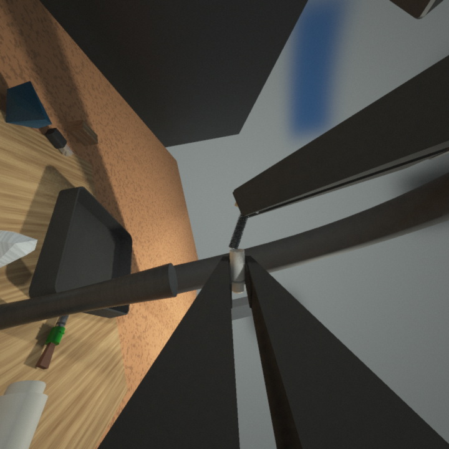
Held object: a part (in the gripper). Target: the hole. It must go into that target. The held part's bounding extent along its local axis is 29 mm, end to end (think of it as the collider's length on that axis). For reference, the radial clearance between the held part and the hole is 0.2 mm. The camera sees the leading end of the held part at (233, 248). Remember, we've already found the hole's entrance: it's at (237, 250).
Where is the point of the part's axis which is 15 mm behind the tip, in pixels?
(241, 224)
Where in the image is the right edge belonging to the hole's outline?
(242, 250)
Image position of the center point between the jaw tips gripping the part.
(239, 206)
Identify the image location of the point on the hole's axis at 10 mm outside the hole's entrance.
(236, 234)
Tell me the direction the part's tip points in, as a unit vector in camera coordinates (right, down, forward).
[-0.31, 0.94, 0.12]
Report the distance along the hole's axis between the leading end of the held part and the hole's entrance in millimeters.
2.5 mm
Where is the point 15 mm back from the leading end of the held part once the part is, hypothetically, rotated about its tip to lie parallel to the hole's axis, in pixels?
(232, 222)
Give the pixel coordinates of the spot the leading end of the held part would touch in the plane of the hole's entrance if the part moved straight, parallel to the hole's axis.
(233, 252)
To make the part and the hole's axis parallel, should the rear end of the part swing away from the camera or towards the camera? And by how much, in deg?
towards, 1 deg
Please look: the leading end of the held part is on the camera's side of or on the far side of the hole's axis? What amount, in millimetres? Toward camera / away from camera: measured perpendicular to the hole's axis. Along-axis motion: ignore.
Hard to tell from this view: probably between 7.0 mm to the camera's side and 3.0 mm to the far side. A closer look or another angle would help.
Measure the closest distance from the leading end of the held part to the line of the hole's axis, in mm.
4.3 mm
